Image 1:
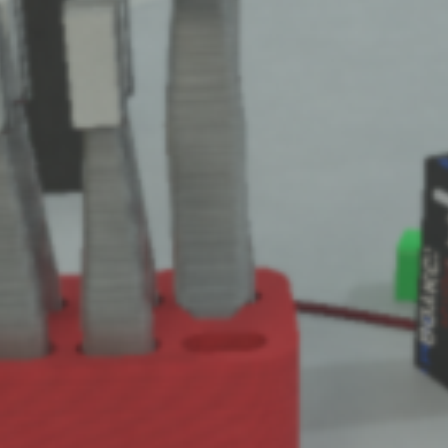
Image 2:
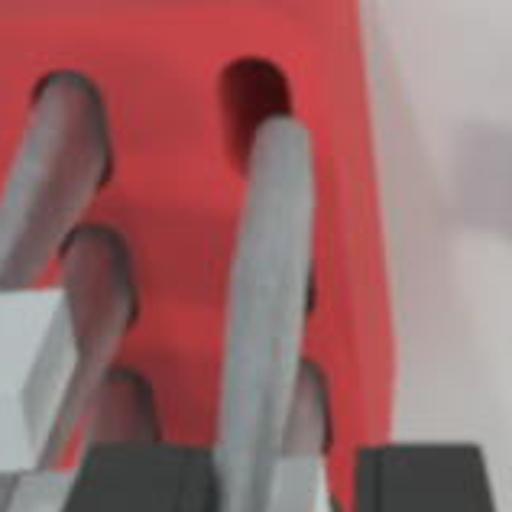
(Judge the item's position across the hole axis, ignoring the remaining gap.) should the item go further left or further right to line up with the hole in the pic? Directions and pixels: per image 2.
further left
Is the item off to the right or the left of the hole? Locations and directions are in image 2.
It's off to the right.
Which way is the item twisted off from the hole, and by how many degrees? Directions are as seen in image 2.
Clockwise, 2.7°
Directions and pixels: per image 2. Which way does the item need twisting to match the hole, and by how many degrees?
Counterclockwise, 2.7°
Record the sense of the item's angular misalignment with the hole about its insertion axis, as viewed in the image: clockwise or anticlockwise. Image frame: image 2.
clockwise
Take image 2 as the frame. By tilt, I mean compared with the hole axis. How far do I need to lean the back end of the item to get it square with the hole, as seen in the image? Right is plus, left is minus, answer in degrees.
-1.8°
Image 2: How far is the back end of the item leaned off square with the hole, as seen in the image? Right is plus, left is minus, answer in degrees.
1.8°
